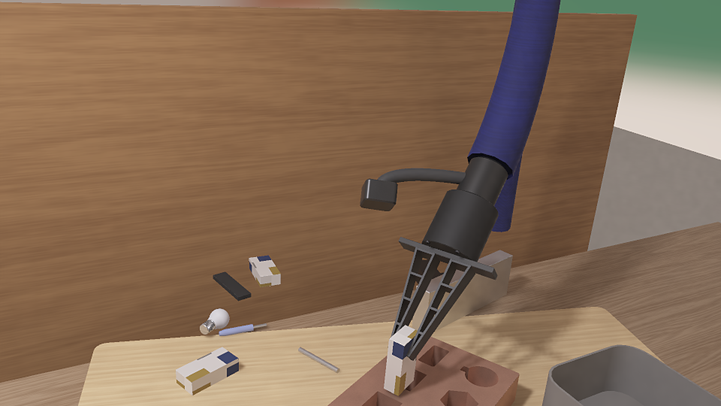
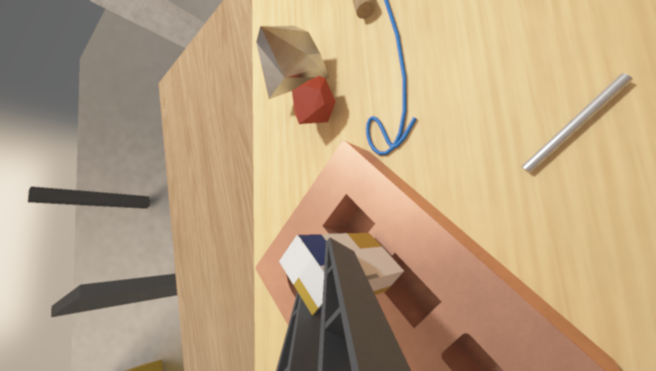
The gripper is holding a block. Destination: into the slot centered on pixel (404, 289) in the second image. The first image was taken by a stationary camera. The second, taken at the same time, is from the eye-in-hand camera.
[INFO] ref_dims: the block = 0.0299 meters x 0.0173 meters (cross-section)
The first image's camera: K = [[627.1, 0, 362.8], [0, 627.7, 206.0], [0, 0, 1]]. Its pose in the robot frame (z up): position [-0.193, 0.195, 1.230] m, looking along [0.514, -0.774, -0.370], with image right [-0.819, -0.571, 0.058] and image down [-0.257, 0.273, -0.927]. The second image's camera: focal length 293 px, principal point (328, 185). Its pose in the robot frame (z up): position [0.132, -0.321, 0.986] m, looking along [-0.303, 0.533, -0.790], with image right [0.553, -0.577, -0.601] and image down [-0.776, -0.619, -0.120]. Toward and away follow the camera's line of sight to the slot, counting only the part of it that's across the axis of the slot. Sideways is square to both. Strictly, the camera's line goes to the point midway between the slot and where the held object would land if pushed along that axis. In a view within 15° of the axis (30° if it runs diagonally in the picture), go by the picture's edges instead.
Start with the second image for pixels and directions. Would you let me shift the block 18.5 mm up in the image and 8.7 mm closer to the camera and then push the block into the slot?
Not yet. That move goes the wrong way. Swing the block's tail end 3° closer to the camera, pivoting on its tip. Move the block 18.5 mm down in the image and 8.7 mm closer to the camera. Then slide it straight in.
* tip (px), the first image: (398, 384)
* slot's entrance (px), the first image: (409, 378)
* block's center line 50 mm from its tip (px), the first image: (403, 344)
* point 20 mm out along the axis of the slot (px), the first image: (411, 362)
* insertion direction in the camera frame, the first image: [-0.06, 0.93, 0.37]
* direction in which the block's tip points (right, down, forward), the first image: [-0.07, 0.91, 0.42]
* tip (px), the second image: (377, 261)
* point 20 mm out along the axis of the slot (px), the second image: (388, 295)
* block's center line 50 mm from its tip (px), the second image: (322, 270)
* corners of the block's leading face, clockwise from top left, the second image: (369, 232), (404, 271), (385, 291), (354, 252)
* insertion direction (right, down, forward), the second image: [0.60, 0.12, 0.79]
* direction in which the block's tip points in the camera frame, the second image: [0.64, 0.11, 0.76]
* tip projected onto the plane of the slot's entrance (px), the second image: (380, 260)
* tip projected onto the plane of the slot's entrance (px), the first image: (398, 388)
